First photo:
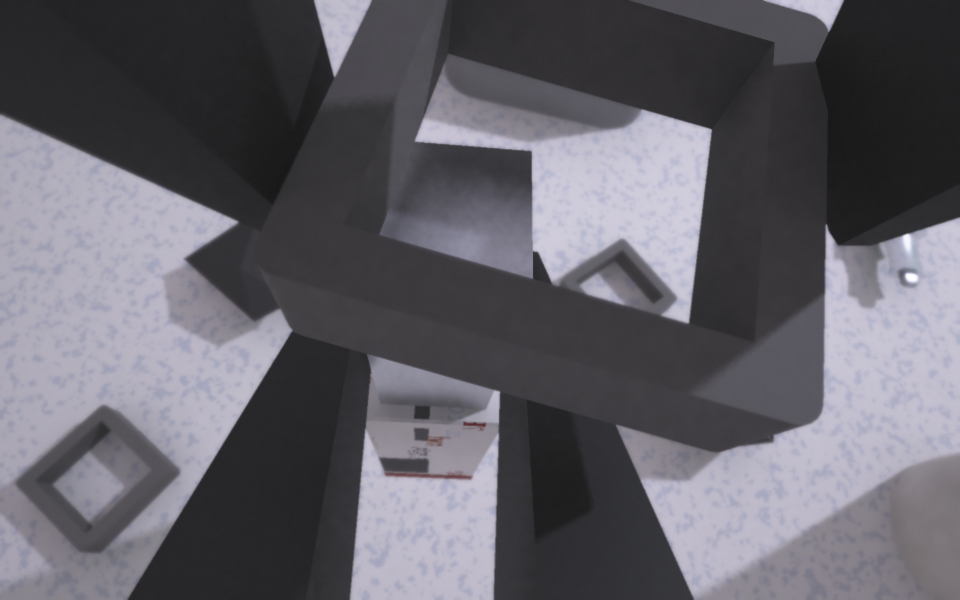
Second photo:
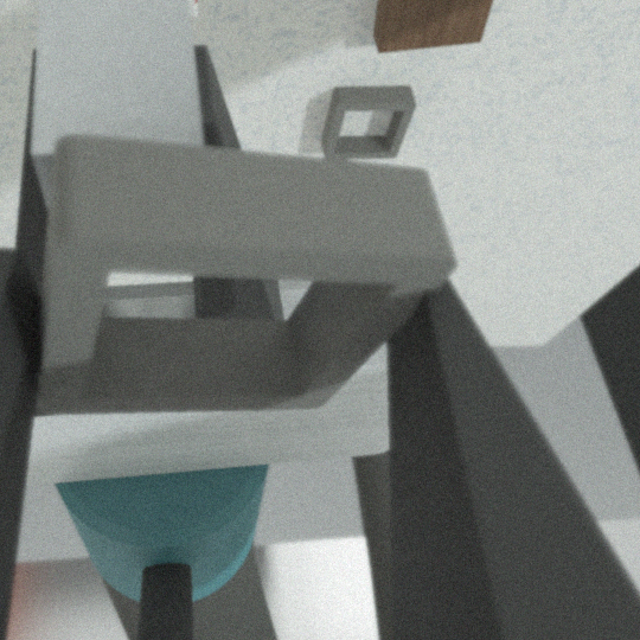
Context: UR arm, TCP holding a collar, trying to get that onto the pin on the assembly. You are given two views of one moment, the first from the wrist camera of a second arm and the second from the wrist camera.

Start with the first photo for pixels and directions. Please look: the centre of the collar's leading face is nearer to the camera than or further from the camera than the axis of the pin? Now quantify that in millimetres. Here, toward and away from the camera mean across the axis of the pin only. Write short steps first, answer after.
The first photo: leading end at [552, 203], pin at [446, 214]
The second photo: leading end at [213, 259], pin at [126, 204]
Let g be the gap along the axis, d the offset away from the first photo's camera, and s the offset to the right in the first photo
s ≈ 10.9 mm
In the first photo it looks 2.0 mm out along the axis: 0.53 g + 0.84 d - 0.13 s = 2.0
In the second photo it looks 7.1 mm out along the axis: 0.79 g - 0.62 d + 0.06 s = 7.1
Solving: g = 7.6 mm, d = -0.7 mm
Answer: Nearer, 0.7 mm
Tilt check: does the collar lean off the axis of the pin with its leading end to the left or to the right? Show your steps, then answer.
Leading end at [552, 203]
10 mm back along its center line: [579, 140]
If it were straight, that would be at [575, 139]
The difference has a component of 3.2 px to the right
At about 11.56 px/mm, that's 3.2 / 11.56 = 0.3 mm
Its tail end leans asin(0.3 / 10) = 2° that way, so its leading end points to the left
Answer: Left
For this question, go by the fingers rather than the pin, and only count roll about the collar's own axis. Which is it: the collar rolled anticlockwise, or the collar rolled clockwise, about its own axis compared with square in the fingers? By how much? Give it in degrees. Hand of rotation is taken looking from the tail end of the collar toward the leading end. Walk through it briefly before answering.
Across its leading end, its midline runs from [357, 147] to [747, 258]
Square in the fingers, that would run from [347, 184] to [745, 220]
So it's rolled about 13° clockwise
Answer: Clockwise, 13 degrees
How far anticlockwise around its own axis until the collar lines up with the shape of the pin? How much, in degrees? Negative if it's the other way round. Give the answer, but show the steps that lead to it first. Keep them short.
Across its leading end, its midline runs from [357, 147] to [747, 258]
Matched to the pin, that would run from [347, 184] to [745, 220]
So it's rolled about 13° clockwise
Answer: 13
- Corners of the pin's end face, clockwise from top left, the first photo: [368, 137], [531, 150], [533, 299], [348, 287]
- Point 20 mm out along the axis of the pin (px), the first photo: [455, 87]
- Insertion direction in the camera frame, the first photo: [-0.09, 0.40, 0.91]
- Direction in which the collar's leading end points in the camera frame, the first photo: [-0.12, 0.39, 0.91]
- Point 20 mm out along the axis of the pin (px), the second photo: [130, 342]
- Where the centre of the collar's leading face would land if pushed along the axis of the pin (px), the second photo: [208, 211]
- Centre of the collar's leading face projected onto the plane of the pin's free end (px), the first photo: [539, 240]
